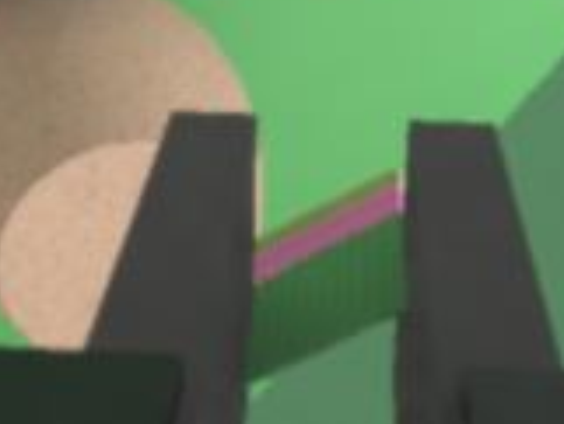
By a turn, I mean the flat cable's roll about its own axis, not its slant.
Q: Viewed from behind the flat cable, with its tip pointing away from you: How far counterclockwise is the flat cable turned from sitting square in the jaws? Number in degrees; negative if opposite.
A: 31
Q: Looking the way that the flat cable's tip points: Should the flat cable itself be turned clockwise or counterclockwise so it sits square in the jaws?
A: Clockwise
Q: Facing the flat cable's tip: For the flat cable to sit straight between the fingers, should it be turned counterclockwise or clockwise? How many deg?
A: Counterclockwise, 31°
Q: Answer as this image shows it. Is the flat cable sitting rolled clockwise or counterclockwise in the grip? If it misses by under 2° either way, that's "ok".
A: Counterclockwise
